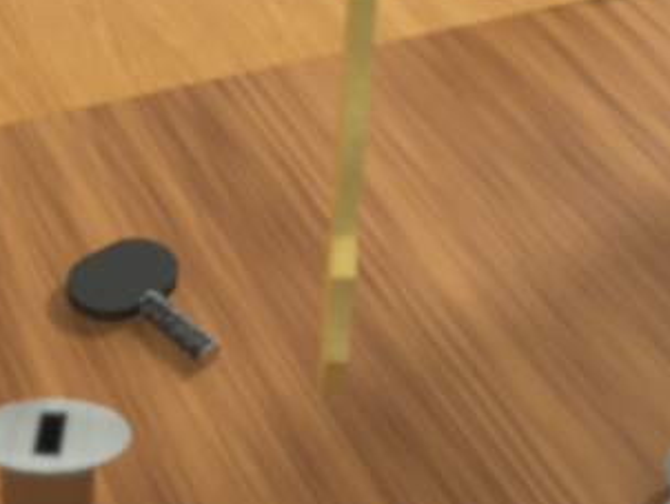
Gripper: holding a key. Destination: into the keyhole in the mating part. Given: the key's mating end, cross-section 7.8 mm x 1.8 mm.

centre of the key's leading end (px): (330, 394)
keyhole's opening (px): (50, 433)
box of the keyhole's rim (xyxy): [31, 411, 68, 456]
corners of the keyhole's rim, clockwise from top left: (41, 411), (68, 412), (60, 456), (31, 455)
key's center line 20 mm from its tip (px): (350, 146)
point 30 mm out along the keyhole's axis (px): (46, 74)
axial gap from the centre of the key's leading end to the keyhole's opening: 4.2 mm
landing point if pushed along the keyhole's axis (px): (325, 440)

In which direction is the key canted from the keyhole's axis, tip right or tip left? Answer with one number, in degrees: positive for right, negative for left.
-1

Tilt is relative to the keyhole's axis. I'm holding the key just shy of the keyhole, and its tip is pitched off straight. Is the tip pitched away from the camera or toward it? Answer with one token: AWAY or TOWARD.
TOWARD

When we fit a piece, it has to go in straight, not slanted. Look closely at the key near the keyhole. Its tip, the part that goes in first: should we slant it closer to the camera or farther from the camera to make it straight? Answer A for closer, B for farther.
B
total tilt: 19°
